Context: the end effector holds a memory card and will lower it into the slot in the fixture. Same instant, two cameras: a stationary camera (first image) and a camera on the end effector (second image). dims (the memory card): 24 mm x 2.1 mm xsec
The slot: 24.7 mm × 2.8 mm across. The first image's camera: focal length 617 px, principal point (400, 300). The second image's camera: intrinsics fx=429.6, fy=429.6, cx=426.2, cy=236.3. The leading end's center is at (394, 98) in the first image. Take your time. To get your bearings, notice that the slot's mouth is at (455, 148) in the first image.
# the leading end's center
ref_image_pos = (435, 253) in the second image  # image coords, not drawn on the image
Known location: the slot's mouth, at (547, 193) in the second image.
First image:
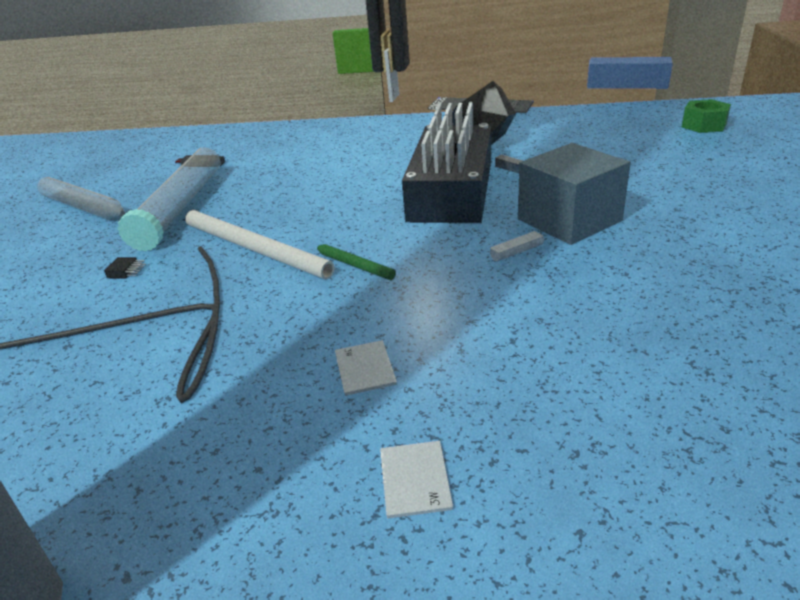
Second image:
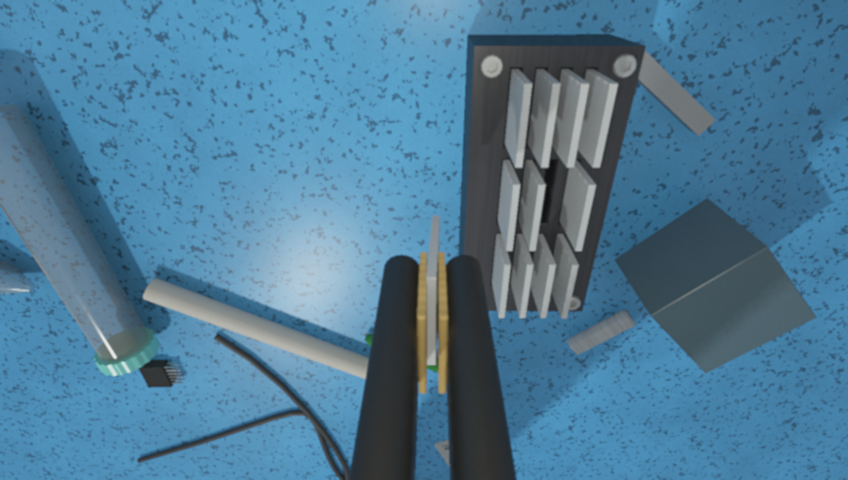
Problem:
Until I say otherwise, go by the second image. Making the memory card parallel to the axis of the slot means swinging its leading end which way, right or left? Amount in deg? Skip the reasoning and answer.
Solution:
Left, 1°

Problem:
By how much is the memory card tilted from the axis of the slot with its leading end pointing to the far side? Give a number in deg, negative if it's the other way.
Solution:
5

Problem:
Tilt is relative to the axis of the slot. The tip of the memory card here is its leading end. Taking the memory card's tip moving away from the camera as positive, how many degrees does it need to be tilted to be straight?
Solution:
-5°
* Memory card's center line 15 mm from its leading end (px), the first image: (392, 75)
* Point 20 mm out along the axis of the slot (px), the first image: (454, 120)
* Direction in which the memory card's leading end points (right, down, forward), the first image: [0.10, 0.87, 0.49]
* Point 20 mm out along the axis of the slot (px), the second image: (561, 220)
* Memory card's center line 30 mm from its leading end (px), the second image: (431, 318)
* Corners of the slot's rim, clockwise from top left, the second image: (548, 160), (556, 160), (546, 223), (539, 223)
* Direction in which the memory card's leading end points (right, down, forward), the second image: [0.05, -0.45, 0.89]
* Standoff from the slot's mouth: 36.7 mm
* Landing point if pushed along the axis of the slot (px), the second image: (435, 197)
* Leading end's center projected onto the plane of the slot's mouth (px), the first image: (399, 149)

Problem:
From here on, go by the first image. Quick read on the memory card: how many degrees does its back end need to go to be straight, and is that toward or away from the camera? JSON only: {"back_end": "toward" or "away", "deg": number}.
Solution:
{"back_end": "toward", "deg": 5}
